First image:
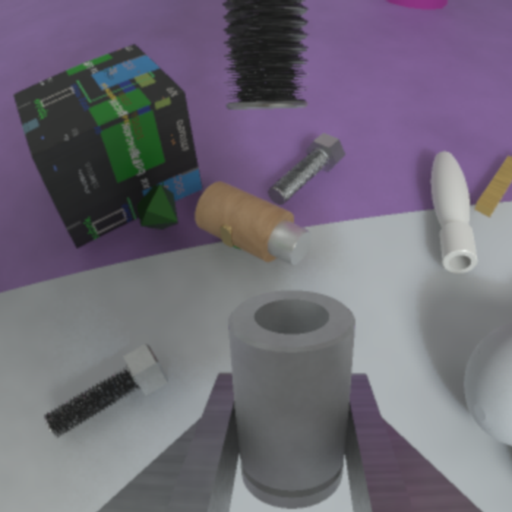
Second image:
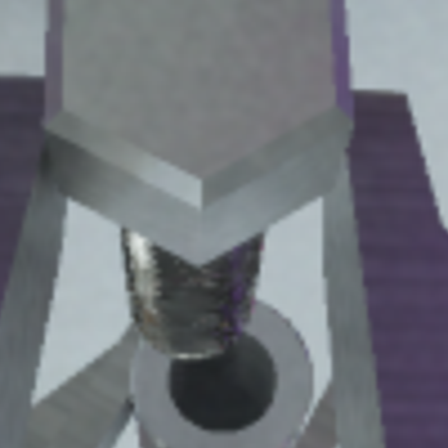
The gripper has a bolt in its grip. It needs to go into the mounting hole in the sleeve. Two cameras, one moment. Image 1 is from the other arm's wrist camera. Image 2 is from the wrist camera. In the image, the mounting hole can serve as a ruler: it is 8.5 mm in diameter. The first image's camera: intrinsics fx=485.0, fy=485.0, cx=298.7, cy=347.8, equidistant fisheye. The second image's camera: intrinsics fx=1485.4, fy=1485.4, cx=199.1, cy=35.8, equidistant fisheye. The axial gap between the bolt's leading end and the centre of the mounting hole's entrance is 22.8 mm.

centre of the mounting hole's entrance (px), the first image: [291, 315]
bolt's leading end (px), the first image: [267, 107]
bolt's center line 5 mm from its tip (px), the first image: [266, 56]
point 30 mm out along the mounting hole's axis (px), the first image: [292, 35]
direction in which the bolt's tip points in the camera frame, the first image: [0.01, 0.87, 0.50]
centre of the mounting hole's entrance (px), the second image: [222, 379]
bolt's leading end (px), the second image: [190, 301]
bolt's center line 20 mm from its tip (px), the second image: [193, 185]
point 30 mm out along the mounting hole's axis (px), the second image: [235, 271]
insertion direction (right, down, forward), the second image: [-0.01, 0.43, 0.90]
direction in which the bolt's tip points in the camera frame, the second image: [-0.01, 0.46, 0.89]
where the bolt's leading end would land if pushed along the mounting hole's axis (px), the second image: [189, 378]
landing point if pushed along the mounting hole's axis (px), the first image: [270, 320]
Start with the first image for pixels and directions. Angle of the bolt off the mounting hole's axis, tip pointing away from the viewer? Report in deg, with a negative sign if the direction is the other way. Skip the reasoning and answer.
-1.7
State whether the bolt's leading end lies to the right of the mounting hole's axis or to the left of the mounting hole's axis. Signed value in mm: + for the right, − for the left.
-2.4
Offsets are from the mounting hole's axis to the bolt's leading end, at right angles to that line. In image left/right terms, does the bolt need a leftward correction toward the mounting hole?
No
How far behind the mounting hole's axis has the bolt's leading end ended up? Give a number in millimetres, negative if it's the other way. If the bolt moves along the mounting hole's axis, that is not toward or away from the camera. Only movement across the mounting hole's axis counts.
-1.1
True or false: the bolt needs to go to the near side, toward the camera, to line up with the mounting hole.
False
